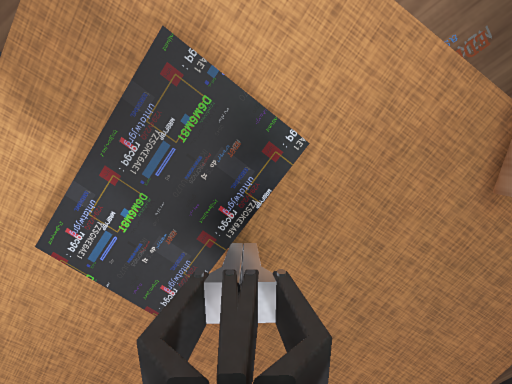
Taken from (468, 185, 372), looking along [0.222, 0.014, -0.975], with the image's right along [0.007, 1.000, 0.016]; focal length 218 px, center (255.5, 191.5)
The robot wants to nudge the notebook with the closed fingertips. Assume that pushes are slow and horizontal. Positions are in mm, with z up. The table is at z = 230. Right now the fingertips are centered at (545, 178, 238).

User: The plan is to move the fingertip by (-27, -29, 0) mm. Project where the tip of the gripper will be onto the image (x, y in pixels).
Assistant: (197, 221)

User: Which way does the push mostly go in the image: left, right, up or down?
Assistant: left

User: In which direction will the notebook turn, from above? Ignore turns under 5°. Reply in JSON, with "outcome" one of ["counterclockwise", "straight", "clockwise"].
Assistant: {"outcome": "straight"}

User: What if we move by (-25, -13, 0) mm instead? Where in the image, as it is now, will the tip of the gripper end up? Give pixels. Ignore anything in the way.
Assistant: (223, 223)

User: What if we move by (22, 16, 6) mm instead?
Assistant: (268, 292)
